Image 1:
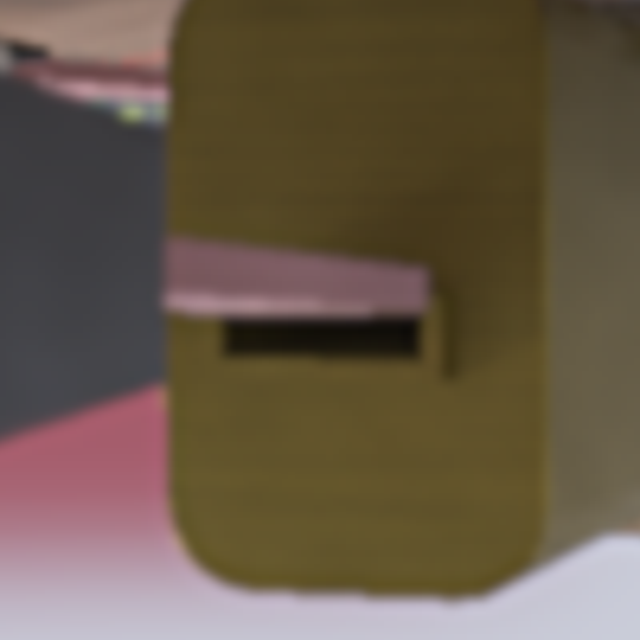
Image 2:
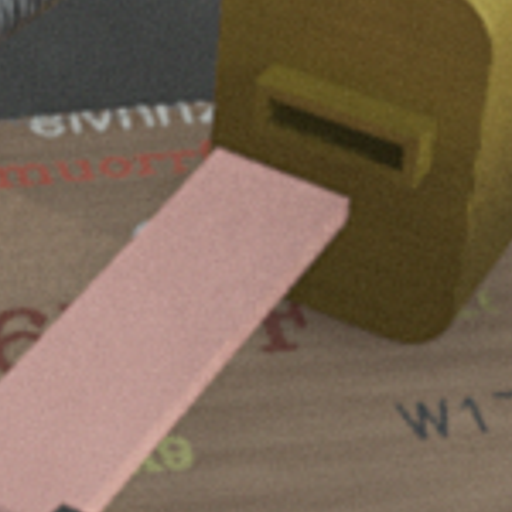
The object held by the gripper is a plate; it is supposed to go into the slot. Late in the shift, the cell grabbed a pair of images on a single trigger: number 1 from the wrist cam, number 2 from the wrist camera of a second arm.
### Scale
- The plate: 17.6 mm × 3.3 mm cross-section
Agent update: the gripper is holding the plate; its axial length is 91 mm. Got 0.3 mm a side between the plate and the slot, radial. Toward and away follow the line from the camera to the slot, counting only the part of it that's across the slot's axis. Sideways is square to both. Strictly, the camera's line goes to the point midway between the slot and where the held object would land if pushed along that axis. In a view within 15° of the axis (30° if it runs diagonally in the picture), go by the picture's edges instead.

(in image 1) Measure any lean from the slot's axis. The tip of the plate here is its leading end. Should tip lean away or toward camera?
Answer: toward
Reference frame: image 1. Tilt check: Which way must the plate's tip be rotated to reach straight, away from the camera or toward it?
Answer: The tip must be rotated 1.5° toward the camera.
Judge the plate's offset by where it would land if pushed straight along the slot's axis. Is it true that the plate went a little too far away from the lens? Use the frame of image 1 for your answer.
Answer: No
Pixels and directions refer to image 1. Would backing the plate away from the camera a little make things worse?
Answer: No
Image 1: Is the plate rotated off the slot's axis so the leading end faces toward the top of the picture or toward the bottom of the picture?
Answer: down
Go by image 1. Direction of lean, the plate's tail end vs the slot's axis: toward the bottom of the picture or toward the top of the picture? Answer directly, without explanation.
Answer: up
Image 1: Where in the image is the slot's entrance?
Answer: (318, 336)
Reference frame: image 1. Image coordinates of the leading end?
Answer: (321, 290)
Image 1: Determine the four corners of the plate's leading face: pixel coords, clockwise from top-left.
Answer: (221, 269), (425, 270), (425, 312), (221, 310)
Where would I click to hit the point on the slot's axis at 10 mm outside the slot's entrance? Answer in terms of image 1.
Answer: (275, 340)
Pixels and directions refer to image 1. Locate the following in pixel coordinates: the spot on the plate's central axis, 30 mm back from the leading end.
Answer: (181, 279)
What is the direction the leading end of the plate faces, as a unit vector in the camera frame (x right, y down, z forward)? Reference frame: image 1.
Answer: [0.16, 0.04, 0.99]
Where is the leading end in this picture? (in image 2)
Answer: (281, 183)
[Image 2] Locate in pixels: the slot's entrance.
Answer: (334, 134)
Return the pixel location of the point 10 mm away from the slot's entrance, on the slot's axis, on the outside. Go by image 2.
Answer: (296, 177)
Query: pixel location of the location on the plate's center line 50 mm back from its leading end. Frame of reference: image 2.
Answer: (58, 434)
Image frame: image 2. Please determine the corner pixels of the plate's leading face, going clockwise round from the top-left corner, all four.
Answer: (218, 147), (348, 198), (346, 219), (217, 168)
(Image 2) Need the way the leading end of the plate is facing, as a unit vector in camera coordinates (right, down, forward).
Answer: [0.58, -0.53, 0.62]
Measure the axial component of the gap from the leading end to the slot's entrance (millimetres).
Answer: 7.3 mm
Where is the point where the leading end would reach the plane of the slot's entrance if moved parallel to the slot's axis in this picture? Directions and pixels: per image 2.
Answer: (309, 152)
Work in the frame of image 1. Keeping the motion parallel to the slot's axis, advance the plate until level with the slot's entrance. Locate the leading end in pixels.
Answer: (351, 289)
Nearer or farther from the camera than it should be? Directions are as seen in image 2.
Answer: farther
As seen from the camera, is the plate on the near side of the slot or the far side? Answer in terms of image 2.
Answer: far
